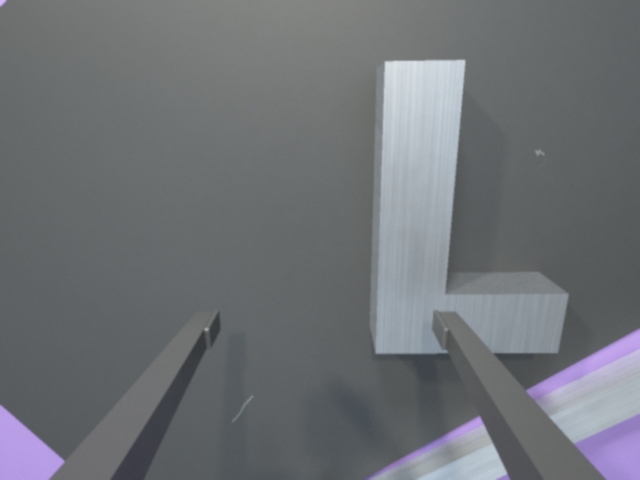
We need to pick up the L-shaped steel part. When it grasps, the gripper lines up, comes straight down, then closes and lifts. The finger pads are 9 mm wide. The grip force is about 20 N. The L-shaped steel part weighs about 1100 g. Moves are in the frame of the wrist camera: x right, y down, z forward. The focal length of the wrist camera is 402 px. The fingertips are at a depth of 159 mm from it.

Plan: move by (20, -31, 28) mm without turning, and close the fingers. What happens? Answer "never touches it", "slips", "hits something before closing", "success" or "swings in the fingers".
success
